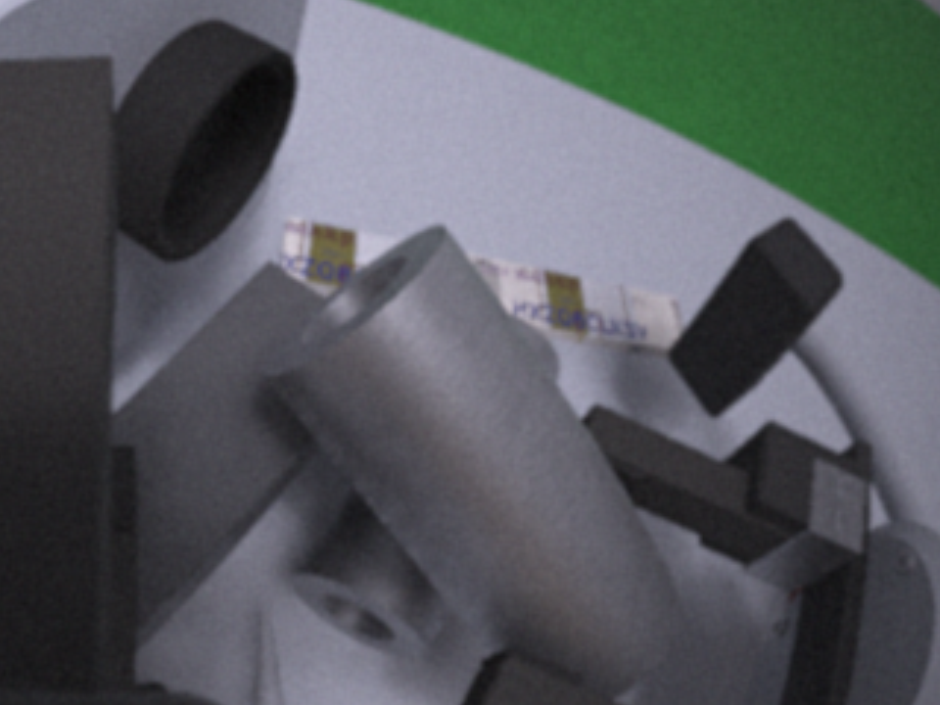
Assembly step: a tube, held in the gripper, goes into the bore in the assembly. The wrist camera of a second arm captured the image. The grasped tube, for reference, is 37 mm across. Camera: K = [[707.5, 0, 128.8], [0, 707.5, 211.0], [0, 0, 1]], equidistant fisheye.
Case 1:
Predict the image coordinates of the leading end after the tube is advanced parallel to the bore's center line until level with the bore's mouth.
[189, 192]

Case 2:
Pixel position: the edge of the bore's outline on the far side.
[257, 179]

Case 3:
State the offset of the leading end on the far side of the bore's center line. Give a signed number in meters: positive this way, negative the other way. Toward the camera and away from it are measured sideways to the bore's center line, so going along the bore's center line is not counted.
-0.010

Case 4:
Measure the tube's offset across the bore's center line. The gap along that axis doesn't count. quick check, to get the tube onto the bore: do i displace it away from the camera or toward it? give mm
away from the camera, 10 mm

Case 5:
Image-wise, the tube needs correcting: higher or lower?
Higher

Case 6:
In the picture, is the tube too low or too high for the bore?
It's too low in the picture.

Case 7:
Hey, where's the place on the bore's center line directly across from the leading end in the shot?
[387, 256]

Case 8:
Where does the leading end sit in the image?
[353, 298]

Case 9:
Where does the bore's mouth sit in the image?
[232, 161]

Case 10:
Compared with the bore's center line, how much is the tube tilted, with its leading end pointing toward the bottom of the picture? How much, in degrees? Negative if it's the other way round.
-18.6

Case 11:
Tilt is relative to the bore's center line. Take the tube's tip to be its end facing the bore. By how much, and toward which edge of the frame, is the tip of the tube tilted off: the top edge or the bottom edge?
18.6° toward the top edge

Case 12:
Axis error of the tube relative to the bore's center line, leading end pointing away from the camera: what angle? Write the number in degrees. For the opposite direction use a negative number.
-16.8

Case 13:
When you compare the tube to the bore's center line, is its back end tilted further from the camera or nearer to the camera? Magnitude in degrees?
16.8 degrees further

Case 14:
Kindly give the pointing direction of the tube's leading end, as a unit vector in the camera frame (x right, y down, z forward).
[-0.63, -0.77, 0.11]

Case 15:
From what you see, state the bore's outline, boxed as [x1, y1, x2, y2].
[168, 70, 288, 246]

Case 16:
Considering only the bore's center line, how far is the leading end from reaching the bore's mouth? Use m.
0.033 m

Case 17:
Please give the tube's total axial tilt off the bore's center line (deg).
24.9
